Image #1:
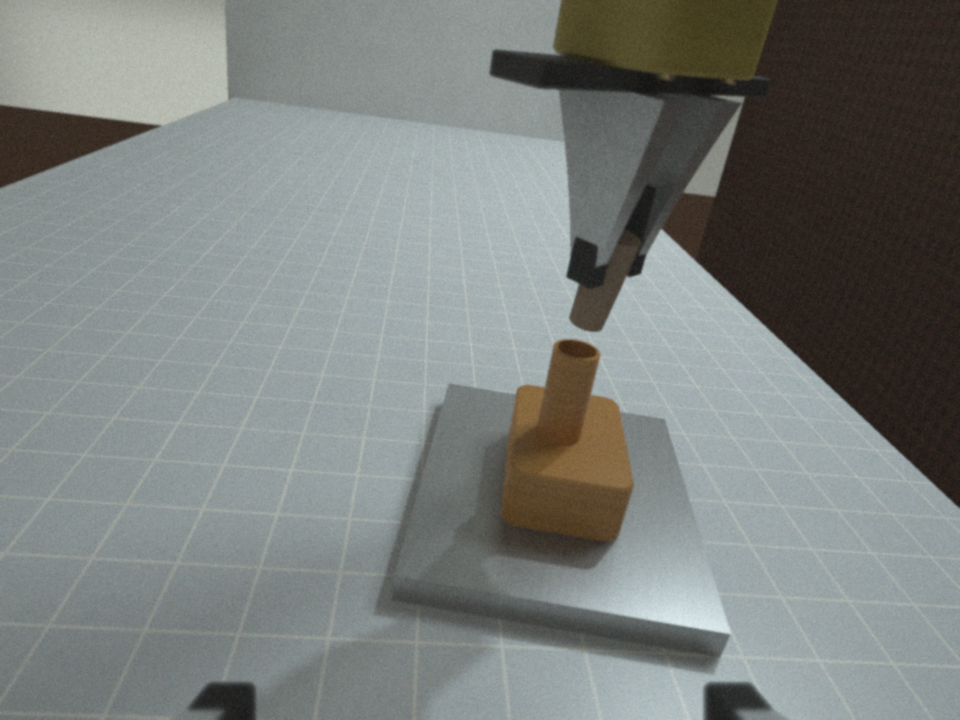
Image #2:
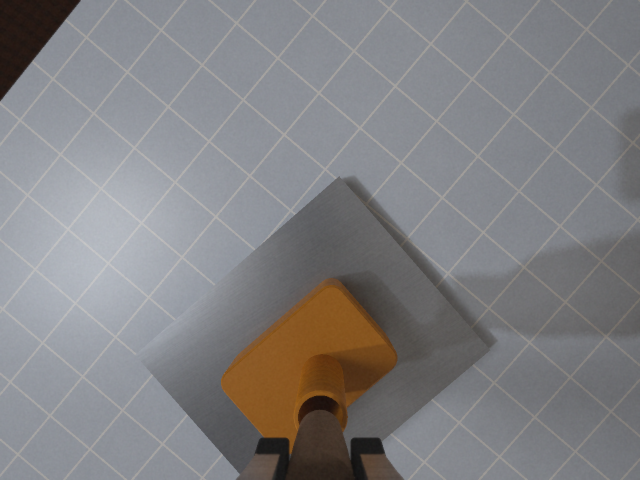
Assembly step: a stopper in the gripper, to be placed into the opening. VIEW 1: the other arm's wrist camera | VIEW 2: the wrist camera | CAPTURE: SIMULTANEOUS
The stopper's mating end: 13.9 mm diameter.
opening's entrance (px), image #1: (577, 349)
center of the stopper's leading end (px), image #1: (586, 322)
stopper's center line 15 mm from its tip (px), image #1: (600, 284)
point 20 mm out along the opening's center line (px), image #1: (589, 296)
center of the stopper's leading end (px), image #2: (320, 432)
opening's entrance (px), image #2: (320, 417)
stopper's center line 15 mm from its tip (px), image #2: (320, 454)
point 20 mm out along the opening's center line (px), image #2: (319, 454)
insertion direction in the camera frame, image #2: [0.02, -0.03, 1.00]
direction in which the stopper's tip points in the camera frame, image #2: [0.00, 0.12, 0.99]
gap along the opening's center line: 11 mm
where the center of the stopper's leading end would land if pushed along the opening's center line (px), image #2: (320, 414)
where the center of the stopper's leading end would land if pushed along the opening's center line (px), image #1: (579, 350)
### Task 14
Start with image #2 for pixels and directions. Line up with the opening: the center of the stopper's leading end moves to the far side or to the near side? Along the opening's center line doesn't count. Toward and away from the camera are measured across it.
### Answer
far side
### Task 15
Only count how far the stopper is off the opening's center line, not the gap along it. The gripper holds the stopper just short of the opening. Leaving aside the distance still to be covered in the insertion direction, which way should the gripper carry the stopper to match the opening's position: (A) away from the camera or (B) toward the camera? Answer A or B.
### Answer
A
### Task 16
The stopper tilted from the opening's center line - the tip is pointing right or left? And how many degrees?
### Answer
1 deg left
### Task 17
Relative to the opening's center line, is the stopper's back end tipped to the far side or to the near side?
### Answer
near side
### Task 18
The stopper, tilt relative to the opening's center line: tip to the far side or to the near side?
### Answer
far side
